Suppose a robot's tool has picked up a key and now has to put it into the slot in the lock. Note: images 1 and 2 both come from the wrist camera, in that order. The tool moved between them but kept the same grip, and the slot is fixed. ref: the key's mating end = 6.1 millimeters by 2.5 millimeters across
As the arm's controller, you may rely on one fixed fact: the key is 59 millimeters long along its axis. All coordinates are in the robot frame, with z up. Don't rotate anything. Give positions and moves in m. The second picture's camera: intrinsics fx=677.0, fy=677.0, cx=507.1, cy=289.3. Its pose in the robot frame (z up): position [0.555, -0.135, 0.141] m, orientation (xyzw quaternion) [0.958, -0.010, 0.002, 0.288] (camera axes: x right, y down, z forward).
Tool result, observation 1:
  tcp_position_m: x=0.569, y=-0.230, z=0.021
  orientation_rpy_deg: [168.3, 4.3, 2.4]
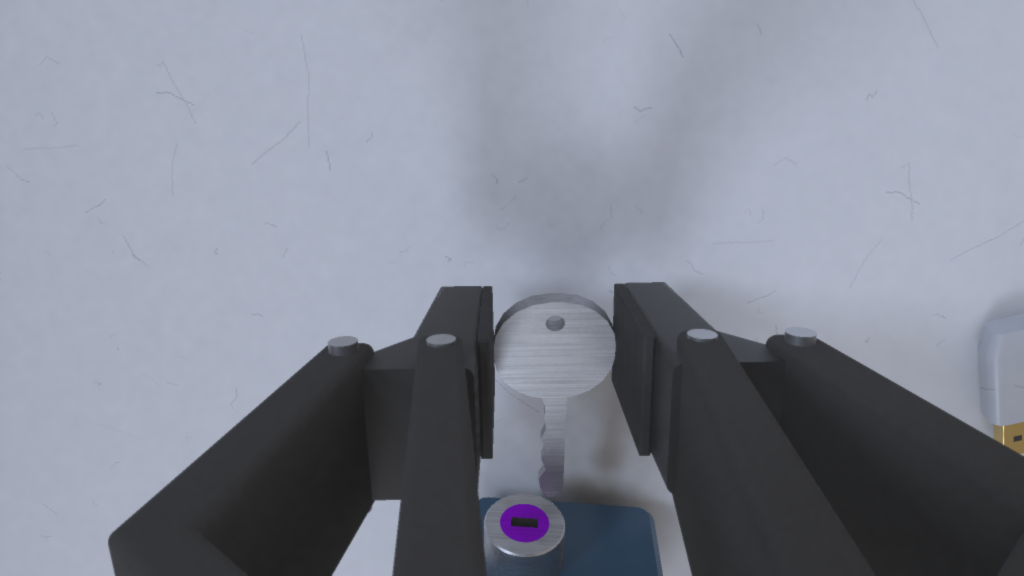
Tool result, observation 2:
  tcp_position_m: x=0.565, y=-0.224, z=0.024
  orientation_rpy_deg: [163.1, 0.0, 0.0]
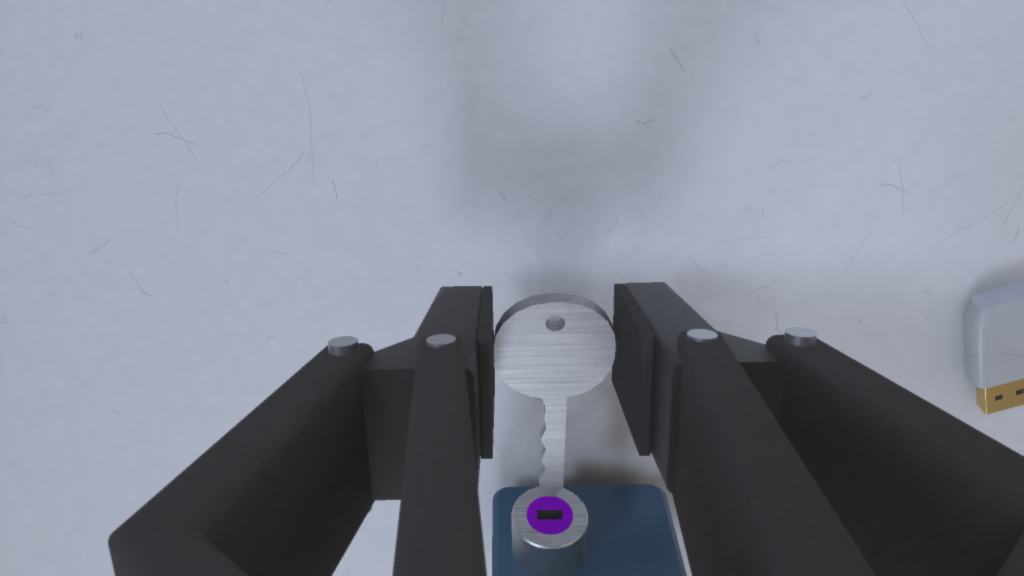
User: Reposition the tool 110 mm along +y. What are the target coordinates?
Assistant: x=0.565, y=-0.114, z=0.024

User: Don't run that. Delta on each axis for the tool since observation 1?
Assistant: x=-0.004, y=0.006, z=0.003
